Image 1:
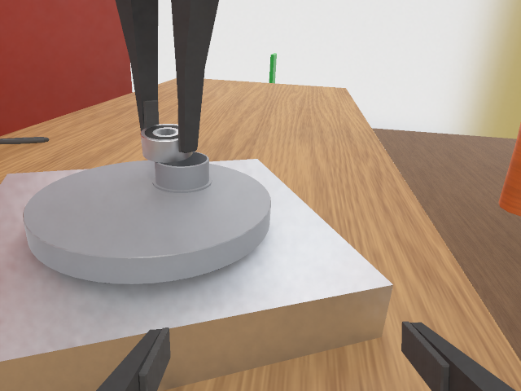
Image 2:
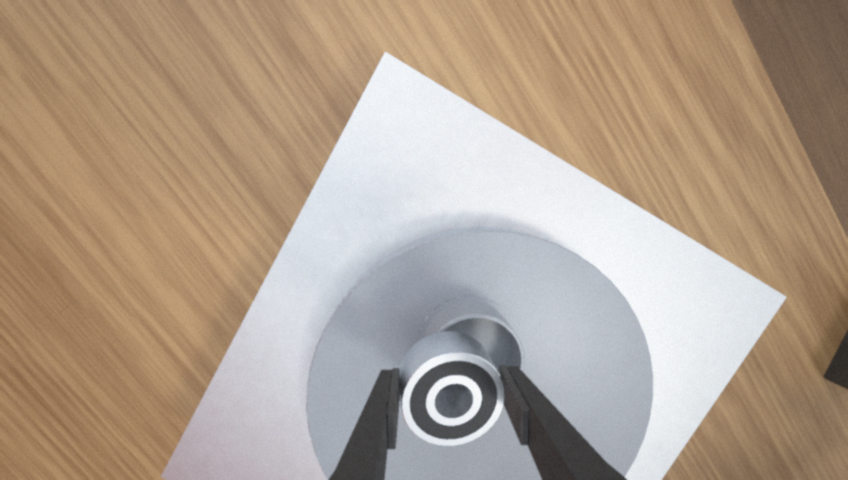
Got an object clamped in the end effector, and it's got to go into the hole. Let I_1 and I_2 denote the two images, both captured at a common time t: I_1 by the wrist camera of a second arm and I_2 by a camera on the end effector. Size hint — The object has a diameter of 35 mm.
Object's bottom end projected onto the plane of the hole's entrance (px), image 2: [445, 371]
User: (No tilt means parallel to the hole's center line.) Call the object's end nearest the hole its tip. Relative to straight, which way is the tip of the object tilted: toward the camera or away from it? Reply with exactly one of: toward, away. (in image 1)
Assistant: away
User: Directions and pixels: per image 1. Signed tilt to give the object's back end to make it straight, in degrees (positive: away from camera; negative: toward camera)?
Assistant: +6°
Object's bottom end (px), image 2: [445, 374]
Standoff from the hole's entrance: 2.2 mm
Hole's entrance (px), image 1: [182, 158]
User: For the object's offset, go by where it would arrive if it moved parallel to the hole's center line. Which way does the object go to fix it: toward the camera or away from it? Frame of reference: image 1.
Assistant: Toward the camera, 7.1 mm.
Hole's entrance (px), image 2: [475, 362]
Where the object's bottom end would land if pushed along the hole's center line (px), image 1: [168, 155]
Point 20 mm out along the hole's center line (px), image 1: [181, 130]
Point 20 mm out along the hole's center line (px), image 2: [486, 391]
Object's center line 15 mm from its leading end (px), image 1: [166, 132]
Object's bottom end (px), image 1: [168, 152]
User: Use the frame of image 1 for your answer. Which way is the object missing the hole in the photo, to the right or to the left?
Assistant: It's missing it to the left.
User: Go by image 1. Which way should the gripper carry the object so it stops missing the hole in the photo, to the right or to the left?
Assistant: It should carry it to the right.
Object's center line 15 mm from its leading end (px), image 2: [453, 400]
